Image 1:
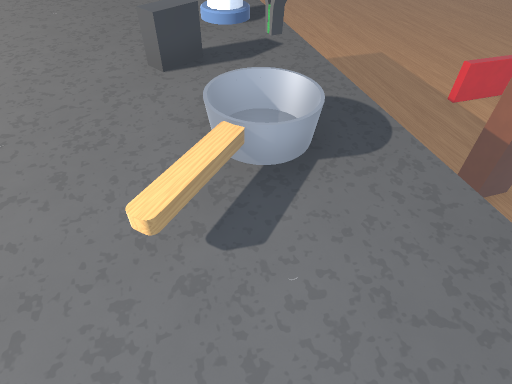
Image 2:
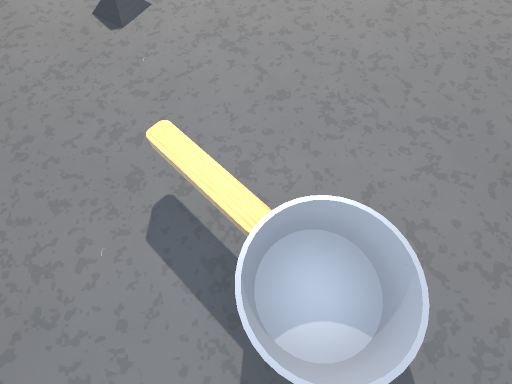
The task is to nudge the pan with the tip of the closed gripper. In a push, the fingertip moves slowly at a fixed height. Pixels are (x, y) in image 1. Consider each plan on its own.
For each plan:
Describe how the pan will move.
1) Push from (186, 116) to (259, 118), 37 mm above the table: It slides, and turns counterclockwise by about 20° (seen from above).
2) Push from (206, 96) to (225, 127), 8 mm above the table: It slides, and turns counterclockwise by about 15° (seen from above).
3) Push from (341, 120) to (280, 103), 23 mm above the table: It slides, and turns counterclockwise by about 35° (seen from above).
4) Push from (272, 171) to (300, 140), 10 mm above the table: It slides, and turns counterclockwise by about 40° (seen from above).
